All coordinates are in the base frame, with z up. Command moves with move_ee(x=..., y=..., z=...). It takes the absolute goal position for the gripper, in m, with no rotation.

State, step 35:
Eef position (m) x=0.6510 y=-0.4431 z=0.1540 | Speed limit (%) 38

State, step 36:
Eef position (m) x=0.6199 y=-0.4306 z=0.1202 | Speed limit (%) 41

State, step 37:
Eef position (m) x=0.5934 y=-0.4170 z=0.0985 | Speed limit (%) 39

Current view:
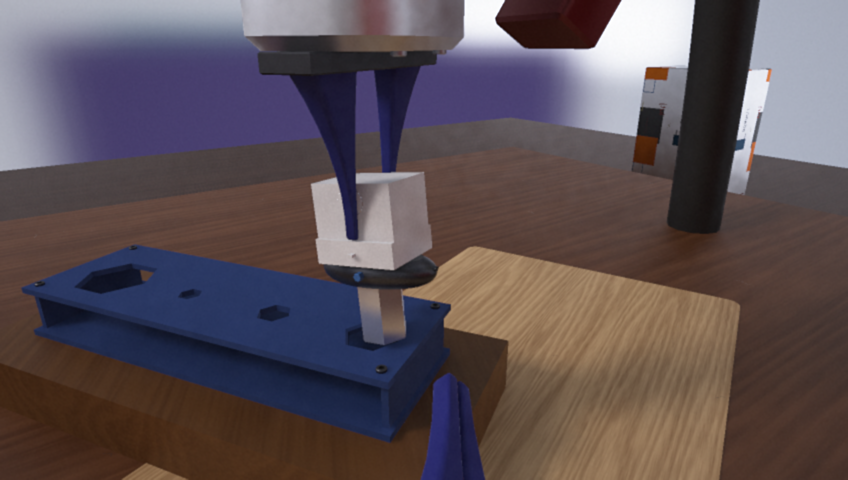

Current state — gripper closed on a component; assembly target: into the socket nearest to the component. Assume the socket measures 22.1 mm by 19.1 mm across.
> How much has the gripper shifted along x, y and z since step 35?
x=-0.0576 y=0.0261 z=-0.0555

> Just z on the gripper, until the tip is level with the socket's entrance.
move_ee(x=0.5934, y=-0.4170, z=0.0973)

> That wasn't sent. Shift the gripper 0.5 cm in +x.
move_ee(x=0.5984, y=-0.4170, z=0.0985)
